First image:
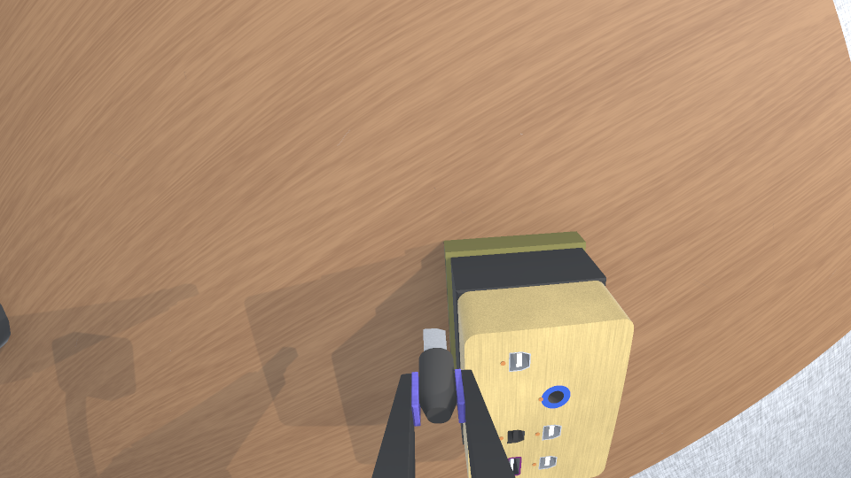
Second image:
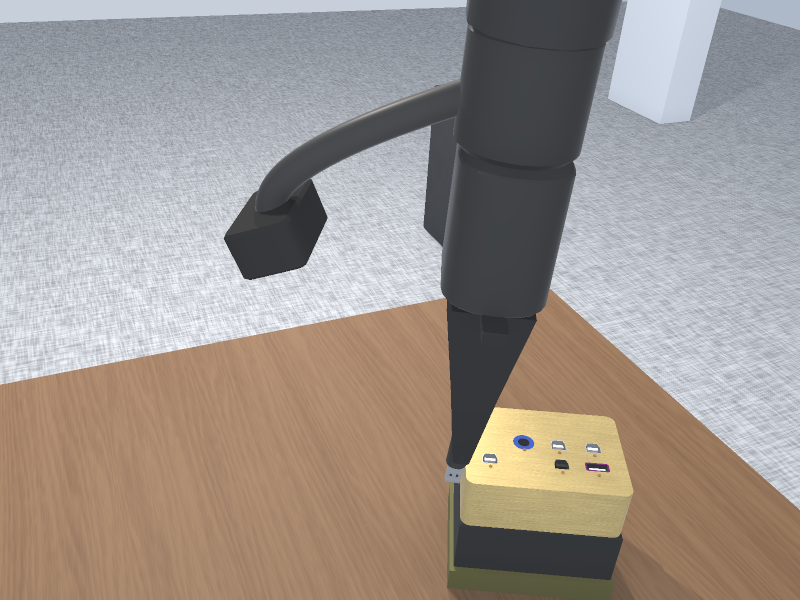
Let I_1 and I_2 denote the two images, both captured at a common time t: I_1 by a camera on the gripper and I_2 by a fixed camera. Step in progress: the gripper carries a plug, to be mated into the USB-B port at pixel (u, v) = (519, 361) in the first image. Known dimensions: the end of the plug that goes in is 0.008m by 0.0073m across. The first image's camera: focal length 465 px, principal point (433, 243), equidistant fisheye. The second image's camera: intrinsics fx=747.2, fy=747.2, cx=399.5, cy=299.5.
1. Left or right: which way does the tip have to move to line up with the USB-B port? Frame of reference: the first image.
right
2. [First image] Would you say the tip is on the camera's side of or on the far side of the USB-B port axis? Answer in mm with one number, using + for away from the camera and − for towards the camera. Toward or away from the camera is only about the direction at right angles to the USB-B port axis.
-28.5
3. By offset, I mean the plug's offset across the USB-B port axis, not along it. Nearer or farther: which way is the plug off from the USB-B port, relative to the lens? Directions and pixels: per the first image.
Nearer
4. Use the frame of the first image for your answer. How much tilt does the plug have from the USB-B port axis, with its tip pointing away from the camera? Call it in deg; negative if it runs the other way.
-4.8
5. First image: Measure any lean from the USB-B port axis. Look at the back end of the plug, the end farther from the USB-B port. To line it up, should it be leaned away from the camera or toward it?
Toward it
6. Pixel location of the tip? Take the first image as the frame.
(434, 337)
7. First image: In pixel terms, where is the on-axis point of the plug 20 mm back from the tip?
(436, 377)
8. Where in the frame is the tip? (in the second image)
(452, 477)
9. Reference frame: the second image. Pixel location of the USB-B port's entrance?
(490, 458)
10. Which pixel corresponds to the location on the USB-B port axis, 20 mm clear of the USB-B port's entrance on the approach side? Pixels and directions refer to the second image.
(494, 433)
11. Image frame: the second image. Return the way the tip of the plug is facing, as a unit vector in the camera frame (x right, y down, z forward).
[-0.14, 0.83, 0.54]
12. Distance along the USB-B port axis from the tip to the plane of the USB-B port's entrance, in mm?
14.0 mm
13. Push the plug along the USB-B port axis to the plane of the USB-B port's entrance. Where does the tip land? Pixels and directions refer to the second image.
(449, 495)
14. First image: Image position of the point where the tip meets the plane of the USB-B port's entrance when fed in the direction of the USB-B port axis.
(433, 316)
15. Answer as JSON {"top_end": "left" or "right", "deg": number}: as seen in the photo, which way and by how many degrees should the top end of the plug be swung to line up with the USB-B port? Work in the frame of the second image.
{"top_end": "left", "deg": 4.9}
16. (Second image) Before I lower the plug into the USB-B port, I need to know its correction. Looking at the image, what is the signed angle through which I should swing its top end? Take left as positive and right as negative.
4.9°
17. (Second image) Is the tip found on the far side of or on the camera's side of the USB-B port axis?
camera's side
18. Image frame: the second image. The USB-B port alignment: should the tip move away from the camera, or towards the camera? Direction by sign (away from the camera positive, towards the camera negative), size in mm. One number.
35.2
